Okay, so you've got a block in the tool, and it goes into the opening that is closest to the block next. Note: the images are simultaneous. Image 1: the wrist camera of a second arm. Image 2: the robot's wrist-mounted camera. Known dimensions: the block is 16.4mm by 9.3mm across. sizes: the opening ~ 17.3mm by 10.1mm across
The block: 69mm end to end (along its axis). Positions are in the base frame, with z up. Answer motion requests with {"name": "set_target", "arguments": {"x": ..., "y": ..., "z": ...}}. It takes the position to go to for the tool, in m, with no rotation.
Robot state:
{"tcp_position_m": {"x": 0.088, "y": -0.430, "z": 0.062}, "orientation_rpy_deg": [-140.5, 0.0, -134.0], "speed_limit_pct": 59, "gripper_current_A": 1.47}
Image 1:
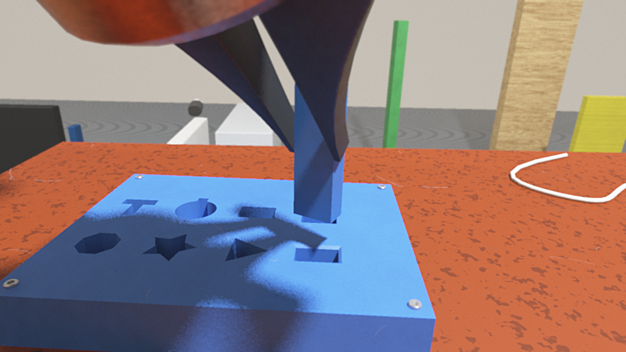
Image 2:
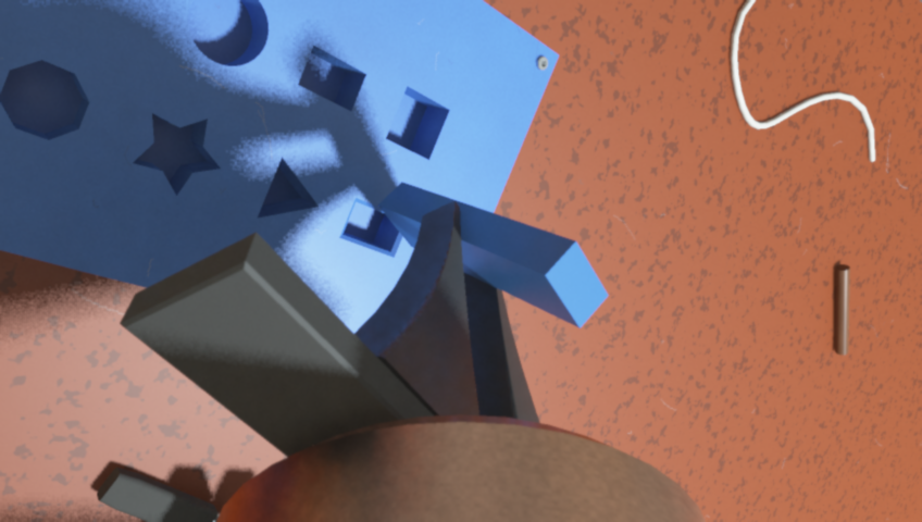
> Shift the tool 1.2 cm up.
{"name": "set_target", "arguments": {"x": 0.088, "y": -0.430, "z": 0.074}}
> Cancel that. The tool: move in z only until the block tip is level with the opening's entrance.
{"name": "set_target", "arguments": {"x": 0.088, "y": -0.430, "z": 0.049}}
